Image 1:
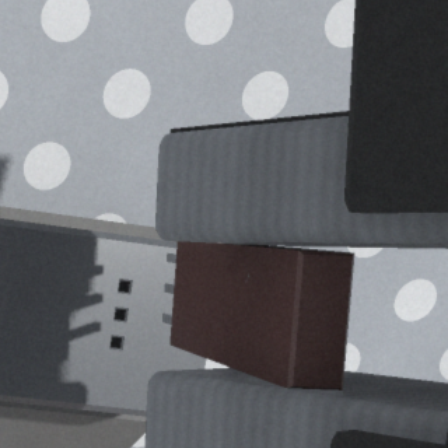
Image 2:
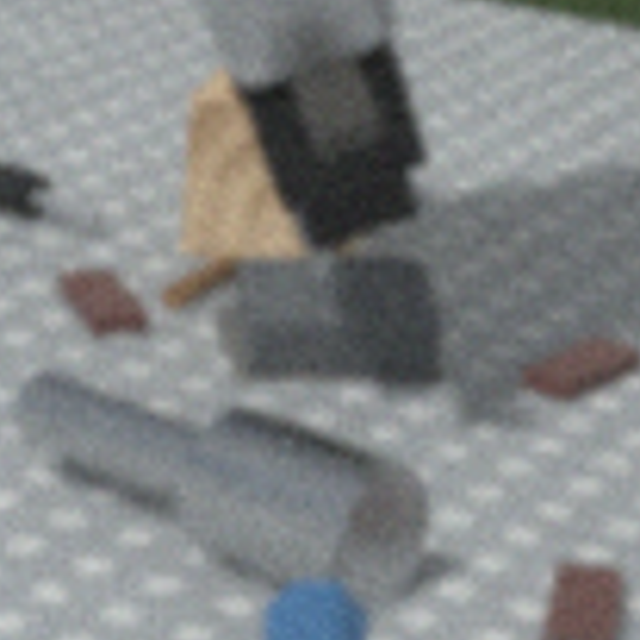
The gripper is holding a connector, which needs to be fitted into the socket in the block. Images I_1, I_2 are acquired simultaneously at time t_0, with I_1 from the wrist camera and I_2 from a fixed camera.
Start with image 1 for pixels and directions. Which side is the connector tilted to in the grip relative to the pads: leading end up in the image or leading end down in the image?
up
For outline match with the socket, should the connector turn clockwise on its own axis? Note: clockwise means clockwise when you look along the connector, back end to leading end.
yes
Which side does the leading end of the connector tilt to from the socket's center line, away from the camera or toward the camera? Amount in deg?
11 degrees away
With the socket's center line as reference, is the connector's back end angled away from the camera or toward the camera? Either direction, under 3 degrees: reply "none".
toward
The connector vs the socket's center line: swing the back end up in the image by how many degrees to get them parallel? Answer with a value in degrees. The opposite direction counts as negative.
3
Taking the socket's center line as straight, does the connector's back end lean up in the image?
no
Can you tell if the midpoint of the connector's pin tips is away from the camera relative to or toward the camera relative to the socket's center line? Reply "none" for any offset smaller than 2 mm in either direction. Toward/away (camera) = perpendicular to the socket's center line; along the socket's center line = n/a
none
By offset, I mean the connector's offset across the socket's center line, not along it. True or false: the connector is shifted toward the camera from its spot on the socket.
False
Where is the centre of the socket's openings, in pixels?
[121, 314]
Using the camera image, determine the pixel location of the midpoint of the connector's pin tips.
[169, 287]
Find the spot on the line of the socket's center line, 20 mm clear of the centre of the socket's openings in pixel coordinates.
[219, 331]
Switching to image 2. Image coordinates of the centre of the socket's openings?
[312, 290]
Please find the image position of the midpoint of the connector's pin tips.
[314, 268]
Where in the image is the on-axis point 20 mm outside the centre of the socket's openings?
[323, 204]
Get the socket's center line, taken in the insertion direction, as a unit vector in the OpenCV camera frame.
[-0.12, 0.82, 0.56]
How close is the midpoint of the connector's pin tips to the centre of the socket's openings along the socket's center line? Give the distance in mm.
8 mm
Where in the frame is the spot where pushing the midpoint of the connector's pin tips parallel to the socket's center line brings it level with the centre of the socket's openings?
[310, 302]
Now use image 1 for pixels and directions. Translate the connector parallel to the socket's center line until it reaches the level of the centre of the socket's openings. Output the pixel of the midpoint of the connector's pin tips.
[132, 283]
